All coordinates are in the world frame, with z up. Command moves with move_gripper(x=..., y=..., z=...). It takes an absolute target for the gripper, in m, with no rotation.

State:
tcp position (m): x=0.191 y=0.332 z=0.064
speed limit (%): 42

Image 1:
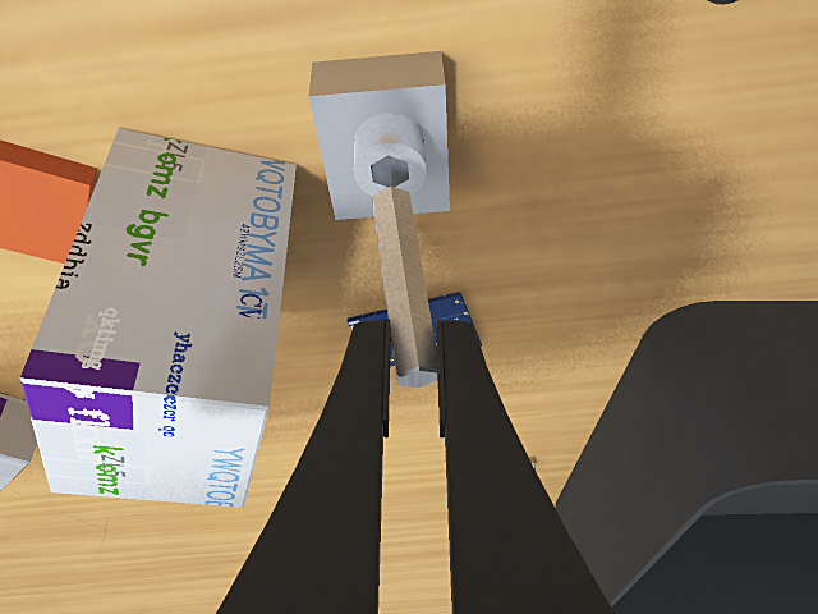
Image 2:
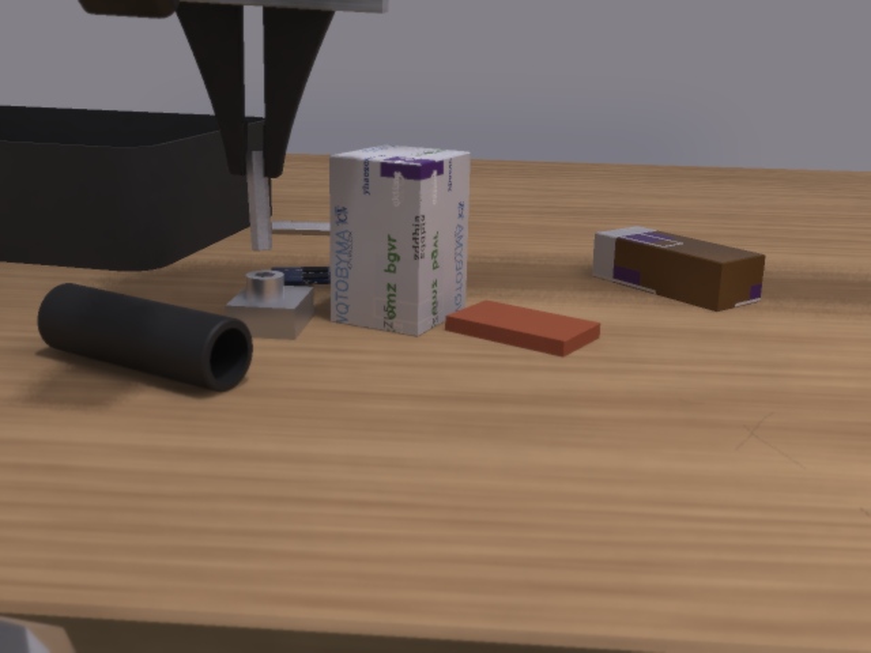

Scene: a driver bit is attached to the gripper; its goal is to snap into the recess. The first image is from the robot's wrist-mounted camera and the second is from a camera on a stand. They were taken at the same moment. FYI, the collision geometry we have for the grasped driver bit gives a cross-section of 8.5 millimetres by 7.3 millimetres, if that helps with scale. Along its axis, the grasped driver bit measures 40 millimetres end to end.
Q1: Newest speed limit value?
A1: 42%
